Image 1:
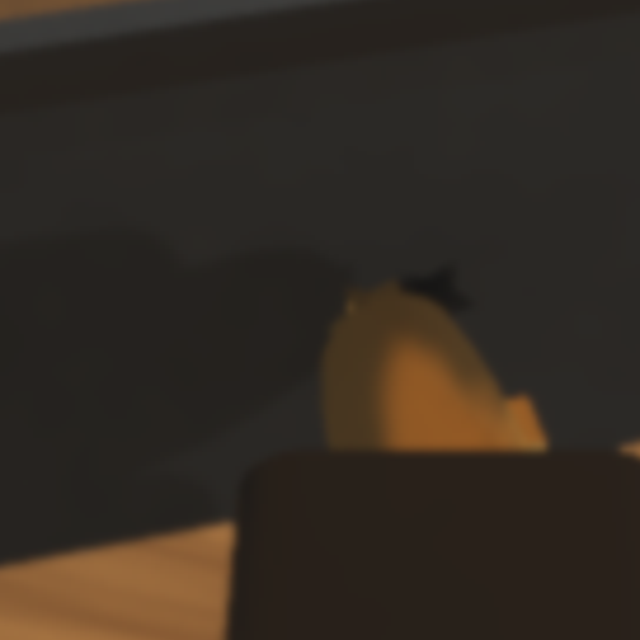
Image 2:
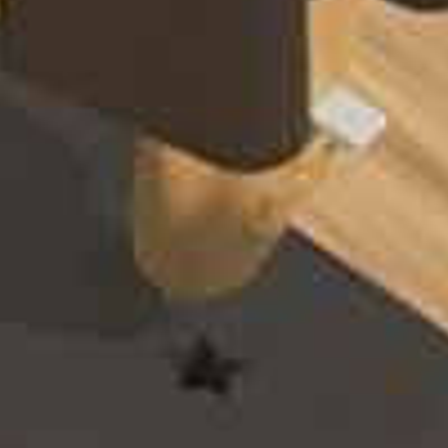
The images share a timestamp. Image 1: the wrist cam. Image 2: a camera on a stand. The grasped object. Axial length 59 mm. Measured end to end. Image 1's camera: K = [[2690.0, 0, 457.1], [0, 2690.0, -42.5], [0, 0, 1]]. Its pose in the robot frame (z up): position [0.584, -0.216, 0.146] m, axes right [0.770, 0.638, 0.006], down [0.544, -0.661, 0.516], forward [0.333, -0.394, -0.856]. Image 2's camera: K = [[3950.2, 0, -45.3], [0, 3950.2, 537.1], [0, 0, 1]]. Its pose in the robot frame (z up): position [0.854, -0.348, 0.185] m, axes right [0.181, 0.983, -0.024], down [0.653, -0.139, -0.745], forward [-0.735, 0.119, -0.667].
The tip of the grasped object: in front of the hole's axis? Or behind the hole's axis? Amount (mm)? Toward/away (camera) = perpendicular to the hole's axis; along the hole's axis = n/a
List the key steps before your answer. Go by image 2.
Image 2: tip at [186, 288], hole at [204, 368]
Image 1: tip at [370, 309], hole at [427, 301]
Let g be the gap along the axis, d the offset away from image 2's camera, and s the offset to the right in image 2
s ≈ -2.8 mm
In image 2 it looks 4.8 mm out along the axis: 0.69 g + 0.72 d + 0.01 s = 4.8
In image 1 it looks -0.8 mm out along the axis: 0.64 g - 0.76 d - 0.12 s = -0.8
Solving: g = 2.9 mm, d = 3.9 mm
=> 3.9 mm behind
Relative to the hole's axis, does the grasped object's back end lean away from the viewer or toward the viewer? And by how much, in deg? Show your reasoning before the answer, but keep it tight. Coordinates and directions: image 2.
If it were straight, the grasped object would be seen about 45° from end-on
It's seen about 41° from end-on
Its back end leans 45 - 41 = 4° toward the viewer, so its tip points away from the viewer
=> 4 degrees toward
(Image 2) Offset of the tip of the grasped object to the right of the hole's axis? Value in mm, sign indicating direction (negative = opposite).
-2.8
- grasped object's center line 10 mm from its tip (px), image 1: [412, 419]
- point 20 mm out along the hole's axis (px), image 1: [511, 513]
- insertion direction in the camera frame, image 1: [-0.25, -0.49, 0.83]
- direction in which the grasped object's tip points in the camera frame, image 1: [-0.27, -0.54, 0.80]
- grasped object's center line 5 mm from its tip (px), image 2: [200, 241]
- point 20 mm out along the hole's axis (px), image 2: [270, 164]
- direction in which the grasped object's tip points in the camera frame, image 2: [-0.15, 0.58, 0.80]
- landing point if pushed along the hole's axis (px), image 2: [177, 316]
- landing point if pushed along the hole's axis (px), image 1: [360, 281]
